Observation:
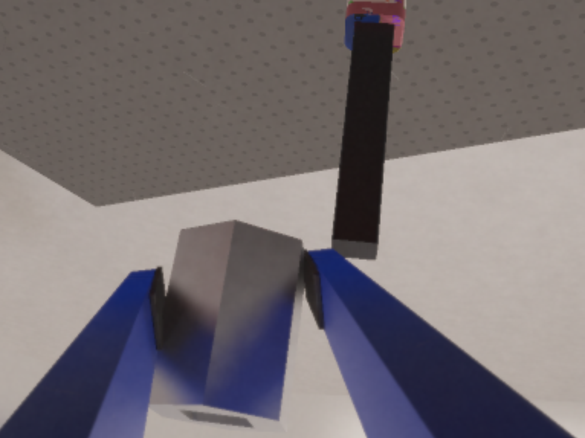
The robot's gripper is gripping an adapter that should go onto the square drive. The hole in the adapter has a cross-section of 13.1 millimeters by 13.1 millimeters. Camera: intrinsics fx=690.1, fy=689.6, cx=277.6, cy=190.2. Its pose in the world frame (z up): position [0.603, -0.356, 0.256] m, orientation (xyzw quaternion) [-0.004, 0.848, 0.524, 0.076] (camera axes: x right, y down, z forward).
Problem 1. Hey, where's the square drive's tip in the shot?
(354, 250)

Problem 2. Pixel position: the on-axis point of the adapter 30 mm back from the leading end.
(222, 388)

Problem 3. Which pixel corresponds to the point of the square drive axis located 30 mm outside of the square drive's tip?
(344, 357)

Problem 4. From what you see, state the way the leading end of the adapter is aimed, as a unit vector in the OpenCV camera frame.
[0.13, -0.89, 0.44]

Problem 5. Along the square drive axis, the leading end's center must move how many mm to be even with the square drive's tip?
18.6 mm

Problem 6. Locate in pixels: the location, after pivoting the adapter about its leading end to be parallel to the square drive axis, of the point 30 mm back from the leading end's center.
(222, 388)

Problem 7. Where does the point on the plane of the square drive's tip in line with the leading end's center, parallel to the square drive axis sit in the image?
(258, 172)

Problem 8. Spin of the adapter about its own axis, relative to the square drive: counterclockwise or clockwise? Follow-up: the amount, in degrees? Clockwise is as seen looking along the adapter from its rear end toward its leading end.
counterclockwise, 2°

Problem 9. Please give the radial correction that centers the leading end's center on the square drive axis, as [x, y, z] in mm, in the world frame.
[-22.8, 41.6, 0.0]

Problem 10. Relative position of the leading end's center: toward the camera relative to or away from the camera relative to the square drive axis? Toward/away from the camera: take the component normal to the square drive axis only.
toward

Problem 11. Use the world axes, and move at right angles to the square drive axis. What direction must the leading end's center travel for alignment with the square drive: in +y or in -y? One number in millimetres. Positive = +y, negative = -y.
41.6

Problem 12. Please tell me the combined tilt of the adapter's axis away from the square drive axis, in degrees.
0°
